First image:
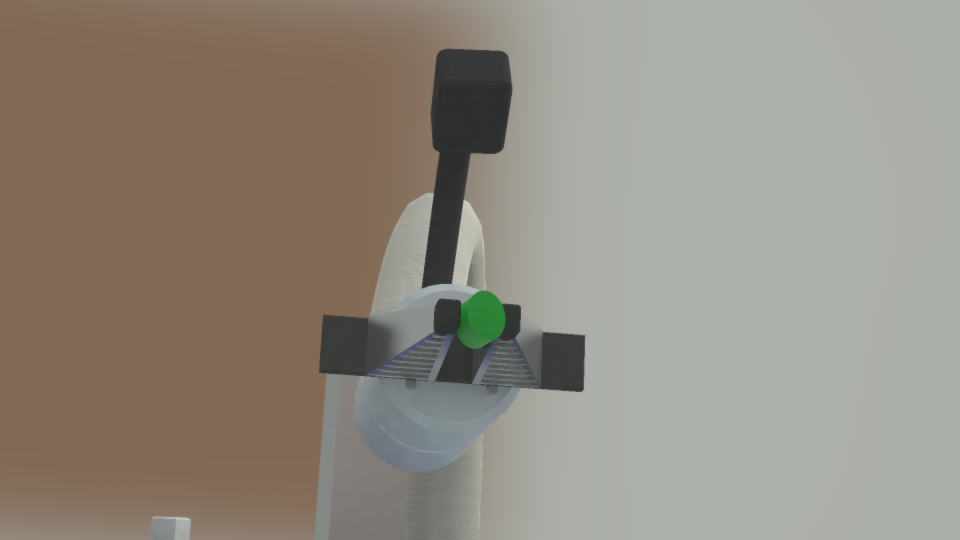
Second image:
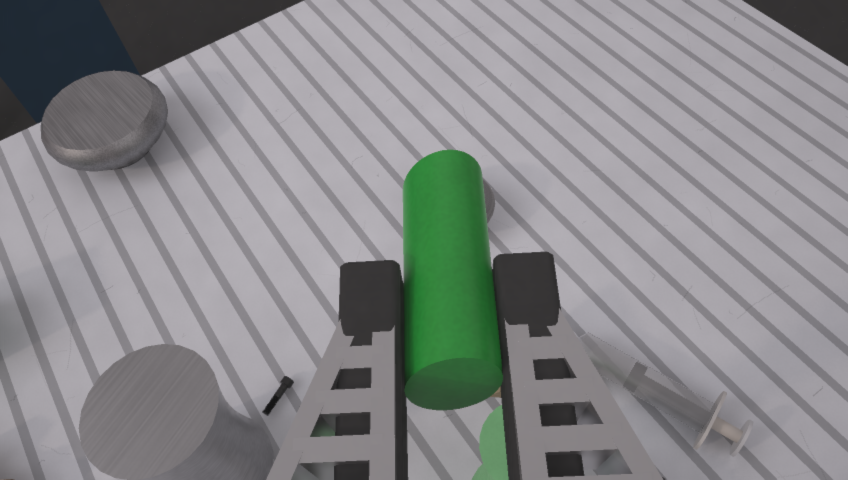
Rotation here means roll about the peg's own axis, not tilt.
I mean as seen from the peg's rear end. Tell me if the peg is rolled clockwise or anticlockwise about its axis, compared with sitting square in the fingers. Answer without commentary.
Clockwise

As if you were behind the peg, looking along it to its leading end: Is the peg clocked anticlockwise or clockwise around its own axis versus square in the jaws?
Clockwise

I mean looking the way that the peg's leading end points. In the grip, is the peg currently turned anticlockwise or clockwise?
Clockwise

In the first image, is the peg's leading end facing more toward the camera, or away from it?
Toward
